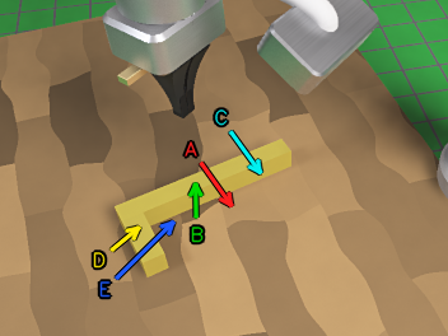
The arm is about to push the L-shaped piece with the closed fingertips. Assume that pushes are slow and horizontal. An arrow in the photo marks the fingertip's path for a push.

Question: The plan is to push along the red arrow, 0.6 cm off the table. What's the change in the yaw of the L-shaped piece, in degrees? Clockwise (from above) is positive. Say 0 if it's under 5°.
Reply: 30
